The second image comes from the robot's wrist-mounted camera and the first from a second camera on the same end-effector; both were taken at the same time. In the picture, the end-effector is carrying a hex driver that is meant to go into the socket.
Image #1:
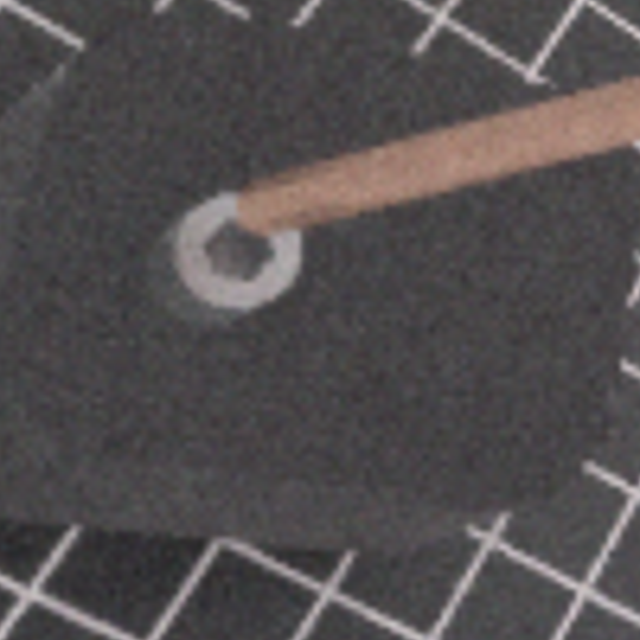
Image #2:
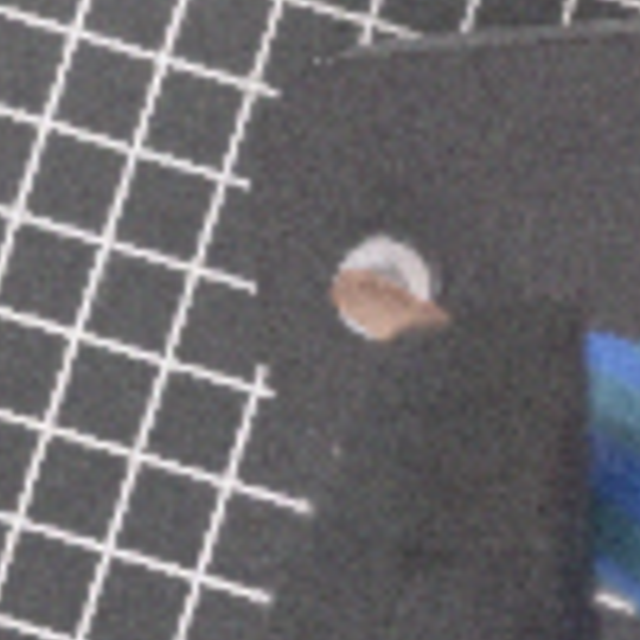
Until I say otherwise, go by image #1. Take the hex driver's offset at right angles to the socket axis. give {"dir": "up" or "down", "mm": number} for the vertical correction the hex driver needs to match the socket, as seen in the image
{"dir": "down", "mm": 1}
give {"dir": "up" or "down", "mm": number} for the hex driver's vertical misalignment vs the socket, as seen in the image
{"dir": "up", "mm": 1}
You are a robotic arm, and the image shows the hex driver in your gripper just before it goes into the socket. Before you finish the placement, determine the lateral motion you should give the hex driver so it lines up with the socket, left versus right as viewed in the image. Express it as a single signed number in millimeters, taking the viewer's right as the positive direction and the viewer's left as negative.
+1 mm
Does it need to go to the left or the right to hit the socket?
right
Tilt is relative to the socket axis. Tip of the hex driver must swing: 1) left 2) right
2
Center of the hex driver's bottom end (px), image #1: [257, 209]
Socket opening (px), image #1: [239, 250]
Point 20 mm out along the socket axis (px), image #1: [341, 184]
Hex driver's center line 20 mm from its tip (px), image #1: [460, 155]
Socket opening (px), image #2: [382, 289]
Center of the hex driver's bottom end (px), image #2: [353, 290]
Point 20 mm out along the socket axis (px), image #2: [341, 332]
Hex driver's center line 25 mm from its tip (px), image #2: [408, 323]
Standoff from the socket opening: 7 mm
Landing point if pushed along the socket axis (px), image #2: [367, 277]
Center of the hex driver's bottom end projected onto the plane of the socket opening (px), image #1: [224, 231]
